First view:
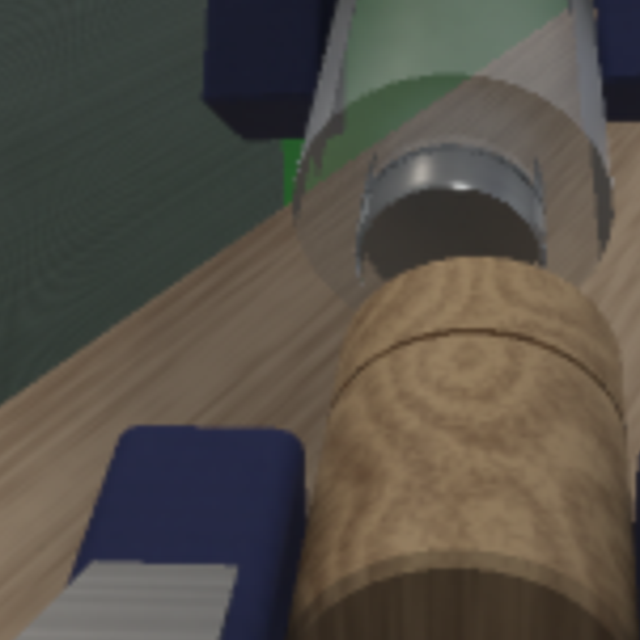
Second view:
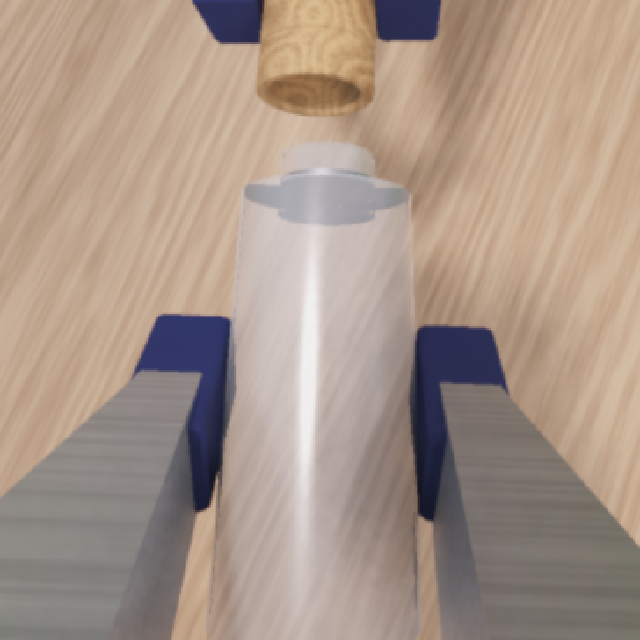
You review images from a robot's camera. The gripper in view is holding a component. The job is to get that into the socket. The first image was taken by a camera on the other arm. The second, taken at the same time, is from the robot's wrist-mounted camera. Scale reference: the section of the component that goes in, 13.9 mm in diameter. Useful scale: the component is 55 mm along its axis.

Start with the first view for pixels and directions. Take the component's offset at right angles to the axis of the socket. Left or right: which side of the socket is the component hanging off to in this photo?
left
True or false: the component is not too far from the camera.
True
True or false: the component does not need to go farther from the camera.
False
